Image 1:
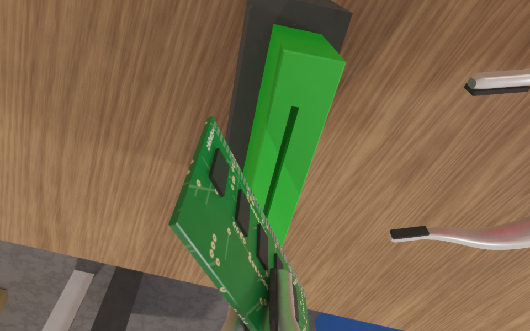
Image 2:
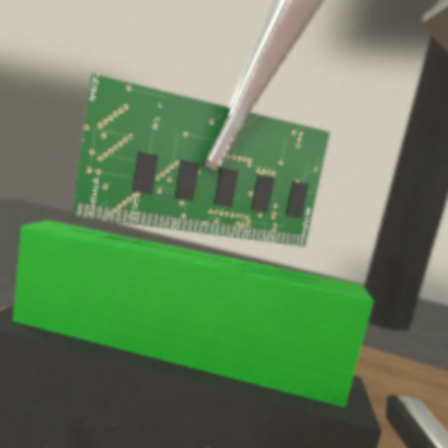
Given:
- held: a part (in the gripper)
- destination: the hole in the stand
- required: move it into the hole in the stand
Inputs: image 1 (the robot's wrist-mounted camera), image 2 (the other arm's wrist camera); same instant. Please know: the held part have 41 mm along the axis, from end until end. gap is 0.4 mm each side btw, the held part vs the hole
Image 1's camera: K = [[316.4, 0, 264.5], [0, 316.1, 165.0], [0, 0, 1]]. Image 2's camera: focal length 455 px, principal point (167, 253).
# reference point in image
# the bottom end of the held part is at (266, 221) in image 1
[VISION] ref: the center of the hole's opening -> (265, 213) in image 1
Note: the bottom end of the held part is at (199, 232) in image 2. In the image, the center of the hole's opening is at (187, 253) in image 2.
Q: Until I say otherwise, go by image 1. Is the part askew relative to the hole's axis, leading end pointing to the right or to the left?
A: Right
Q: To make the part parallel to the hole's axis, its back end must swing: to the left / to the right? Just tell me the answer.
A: Right
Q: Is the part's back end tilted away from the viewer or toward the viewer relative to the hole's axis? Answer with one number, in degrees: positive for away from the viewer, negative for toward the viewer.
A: -1
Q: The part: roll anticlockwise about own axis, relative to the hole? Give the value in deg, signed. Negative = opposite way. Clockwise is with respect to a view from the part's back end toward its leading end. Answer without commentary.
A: 33
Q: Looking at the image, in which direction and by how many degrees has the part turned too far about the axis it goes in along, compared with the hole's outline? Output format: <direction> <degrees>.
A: counterclockwise 33
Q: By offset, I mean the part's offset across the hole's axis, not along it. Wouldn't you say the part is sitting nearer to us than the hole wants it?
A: Yes
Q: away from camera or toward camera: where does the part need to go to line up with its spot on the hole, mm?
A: away from camera, 2.8 mm
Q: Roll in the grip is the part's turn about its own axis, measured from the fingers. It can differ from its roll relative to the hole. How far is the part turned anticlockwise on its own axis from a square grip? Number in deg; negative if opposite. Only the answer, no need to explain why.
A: 18
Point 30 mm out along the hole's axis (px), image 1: (271, 285)
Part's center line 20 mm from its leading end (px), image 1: (265, 271)
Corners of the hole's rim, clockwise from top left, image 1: (290, 109), (298, 111), (249, 282), (243, 281)
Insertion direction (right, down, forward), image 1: [-0.05, -0.56, 0.82]
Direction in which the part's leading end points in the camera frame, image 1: [0.01, -0.56, 0.83]
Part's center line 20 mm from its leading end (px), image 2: (210, 172)
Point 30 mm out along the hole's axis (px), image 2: (202, 162)
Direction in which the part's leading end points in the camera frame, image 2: [-0.17, 0.97, 0.15]
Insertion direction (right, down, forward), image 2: [-0.16, 0.97, 0.21]
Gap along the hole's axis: 7.4 mm
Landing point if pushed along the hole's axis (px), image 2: (195, 254)
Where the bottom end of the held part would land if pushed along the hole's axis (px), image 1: (264, 207)
